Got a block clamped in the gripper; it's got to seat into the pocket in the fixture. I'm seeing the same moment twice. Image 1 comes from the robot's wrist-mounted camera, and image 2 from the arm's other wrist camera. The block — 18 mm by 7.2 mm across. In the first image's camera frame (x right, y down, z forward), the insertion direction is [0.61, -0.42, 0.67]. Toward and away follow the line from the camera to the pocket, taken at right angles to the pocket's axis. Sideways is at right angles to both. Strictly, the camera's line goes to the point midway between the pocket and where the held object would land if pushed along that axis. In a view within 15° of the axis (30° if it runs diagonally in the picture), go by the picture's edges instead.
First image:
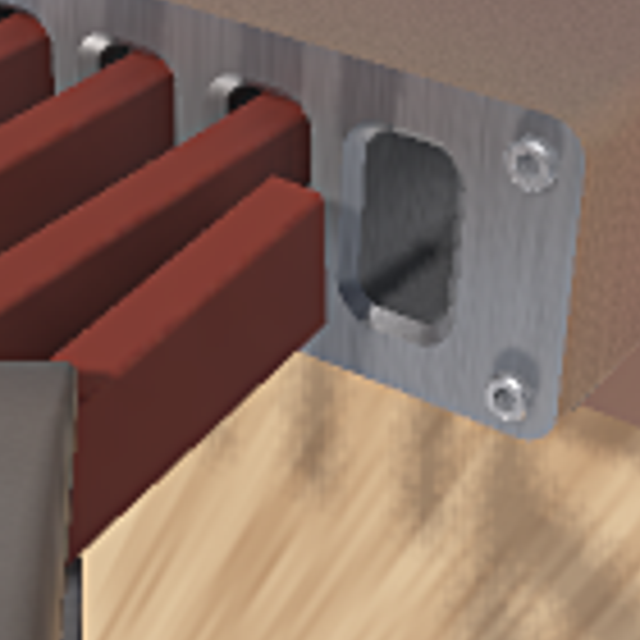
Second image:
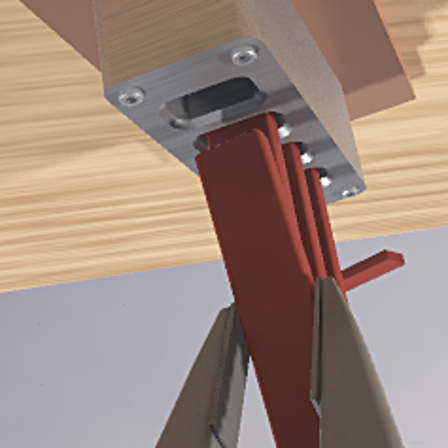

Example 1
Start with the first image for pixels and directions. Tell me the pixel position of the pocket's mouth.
[398, 235]
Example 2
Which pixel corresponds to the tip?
[302, 249]
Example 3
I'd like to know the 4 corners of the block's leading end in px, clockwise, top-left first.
[278, 178], [322, 194], [324, 317], [283, 300]
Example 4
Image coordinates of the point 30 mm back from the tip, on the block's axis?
[131, 399]
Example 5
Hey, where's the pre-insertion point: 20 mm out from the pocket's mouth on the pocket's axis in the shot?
[295, 314]
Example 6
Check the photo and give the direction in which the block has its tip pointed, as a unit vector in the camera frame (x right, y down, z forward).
[0.60, -0.51, 0.61]
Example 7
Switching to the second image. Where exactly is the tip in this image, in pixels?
[230, 145]
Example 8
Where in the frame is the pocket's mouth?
[213, 104]
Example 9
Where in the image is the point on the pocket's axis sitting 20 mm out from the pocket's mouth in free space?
[226, 176]
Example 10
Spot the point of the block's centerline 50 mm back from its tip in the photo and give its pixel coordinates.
[286, 329]
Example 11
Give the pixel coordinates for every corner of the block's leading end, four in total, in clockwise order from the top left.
[196, 154], [255, 128], [263, 137], [205, 163]
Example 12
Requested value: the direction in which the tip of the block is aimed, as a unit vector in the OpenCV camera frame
[-0.31, -0.87, 0.39]
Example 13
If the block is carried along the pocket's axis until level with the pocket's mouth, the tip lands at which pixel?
[224, 116]
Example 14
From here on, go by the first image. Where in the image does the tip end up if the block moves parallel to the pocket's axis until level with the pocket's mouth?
[345, 217]
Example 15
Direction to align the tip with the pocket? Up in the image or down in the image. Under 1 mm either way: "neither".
Down
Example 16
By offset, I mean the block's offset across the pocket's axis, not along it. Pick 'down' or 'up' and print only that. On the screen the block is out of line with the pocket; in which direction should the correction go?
down
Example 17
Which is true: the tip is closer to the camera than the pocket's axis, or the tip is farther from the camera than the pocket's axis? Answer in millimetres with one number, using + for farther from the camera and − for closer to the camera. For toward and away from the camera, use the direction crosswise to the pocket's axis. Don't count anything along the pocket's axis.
4.6
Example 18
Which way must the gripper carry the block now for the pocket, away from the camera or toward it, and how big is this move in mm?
Toward the camera, 4.6 mm.
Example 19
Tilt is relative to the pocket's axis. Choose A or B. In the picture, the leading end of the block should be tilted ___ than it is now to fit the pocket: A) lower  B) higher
A
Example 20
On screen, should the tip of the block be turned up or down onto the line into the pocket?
down
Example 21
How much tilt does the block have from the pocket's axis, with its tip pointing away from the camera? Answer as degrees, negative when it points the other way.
-4
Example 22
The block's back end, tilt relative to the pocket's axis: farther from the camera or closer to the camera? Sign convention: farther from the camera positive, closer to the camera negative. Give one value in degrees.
4
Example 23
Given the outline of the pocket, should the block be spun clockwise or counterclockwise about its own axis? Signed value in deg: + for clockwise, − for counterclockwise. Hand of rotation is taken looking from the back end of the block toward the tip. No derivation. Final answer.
-1
